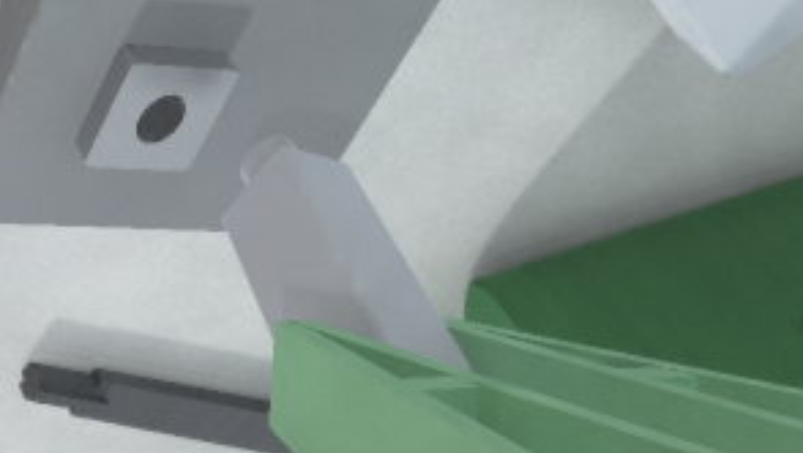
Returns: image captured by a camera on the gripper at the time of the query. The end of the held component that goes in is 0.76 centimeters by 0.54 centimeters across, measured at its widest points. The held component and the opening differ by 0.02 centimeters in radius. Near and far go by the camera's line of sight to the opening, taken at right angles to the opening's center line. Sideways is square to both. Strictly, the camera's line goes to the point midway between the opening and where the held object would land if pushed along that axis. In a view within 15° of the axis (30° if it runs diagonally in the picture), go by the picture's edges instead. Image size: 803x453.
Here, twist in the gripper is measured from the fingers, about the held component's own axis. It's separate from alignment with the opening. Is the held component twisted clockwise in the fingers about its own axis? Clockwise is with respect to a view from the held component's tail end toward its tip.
yes

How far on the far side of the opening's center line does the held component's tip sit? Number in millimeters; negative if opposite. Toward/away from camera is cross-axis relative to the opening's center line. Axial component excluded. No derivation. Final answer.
5.2

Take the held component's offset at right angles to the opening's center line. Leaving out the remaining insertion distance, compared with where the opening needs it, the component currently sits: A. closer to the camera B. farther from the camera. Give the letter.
B

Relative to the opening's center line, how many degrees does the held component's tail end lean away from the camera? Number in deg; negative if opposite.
-4

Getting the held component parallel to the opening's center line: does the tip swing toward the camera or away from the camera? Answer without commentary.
toward

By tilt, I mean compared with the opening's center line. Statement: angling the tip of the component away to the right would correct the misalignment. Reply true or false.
false

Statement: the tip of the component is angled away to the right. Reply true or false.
true

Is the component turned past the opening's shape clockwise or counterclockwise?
clockwise

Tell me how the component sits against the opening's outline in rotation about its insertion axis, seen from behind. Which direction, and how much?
Clockwise, 9 degrees

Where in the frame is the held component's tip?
x=266, y=157

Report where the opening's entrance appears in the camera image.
x=160, y=119

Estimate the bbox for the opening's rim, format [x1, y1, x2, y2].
[136, 94, 185, 143]

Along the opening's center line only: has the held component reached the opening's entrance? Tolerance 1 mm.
no

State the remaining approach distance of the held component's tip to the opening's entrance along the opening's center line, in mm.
7.8 mm

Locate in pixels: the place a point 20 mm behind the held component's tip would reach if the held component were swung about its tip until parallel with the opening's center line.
x=355, y=294

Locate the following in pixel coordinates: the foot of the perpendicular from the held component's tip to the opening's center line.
x=187, y=166

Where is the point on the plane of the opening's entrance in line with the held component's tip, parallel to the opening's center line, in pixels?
x=236, y=111
